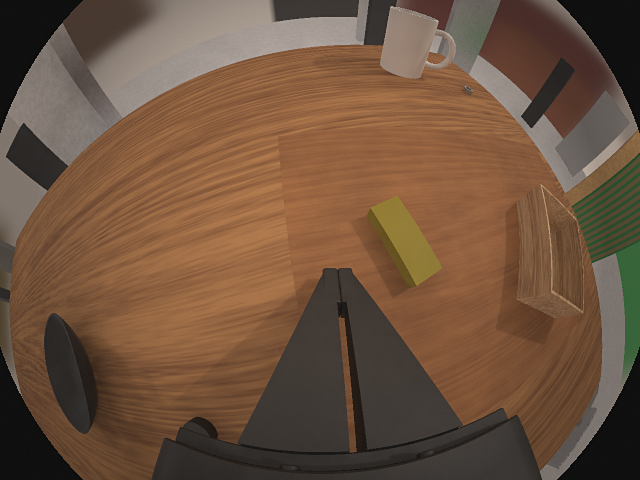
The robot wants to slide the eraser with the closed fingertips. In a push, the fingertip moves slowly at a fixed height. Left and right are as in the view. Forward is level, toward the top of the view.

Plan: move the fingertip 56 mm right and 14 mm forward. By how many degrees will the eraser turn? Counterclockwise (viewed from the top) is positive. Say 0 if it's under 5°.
42
